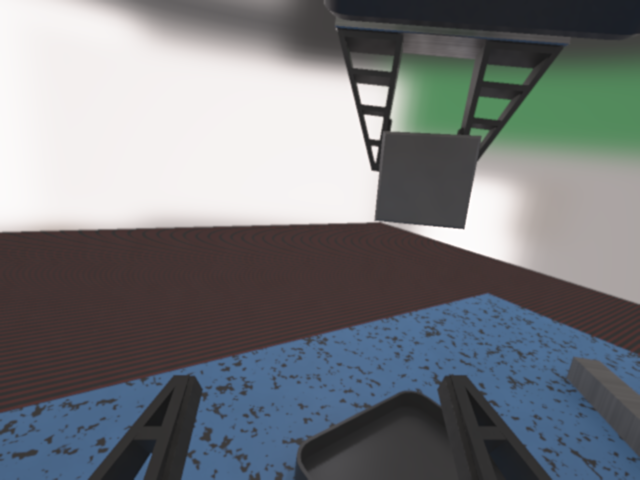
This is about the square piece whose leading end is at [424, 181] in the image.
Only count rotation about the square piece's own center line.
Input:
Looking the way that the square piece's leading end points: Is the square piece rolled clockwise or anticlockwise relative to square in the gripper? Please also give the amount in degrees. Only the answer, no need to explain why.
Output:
4° clockwise
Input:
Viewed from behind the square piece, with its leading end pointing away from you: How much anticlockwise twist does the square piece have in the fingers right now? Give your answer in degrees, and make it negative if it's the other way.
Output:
-4
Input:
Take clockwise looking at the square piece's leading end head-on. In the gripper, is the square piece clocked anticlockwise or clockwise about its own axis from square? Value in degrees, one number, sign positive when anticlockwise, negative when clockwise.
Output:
4
